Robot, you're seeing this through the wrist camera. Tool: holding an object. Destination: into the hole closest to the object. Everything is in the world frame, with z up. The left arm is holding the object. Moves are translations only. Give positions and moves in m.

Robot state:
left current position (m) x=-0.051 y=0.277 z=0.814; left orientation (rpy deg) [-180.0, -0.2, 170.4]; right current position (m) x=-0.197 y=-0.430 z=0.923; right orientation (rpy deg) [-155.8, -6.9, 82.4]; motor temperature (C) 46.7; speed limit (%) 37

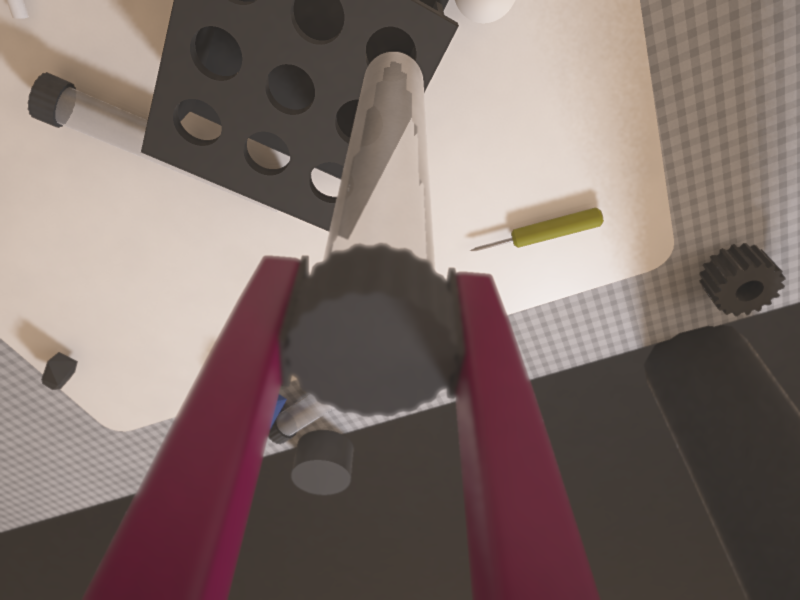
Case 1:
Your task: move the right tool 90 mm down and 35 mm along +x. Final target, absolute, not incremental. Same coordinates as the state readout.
x=-0.162 y=-0.430 z=0.833
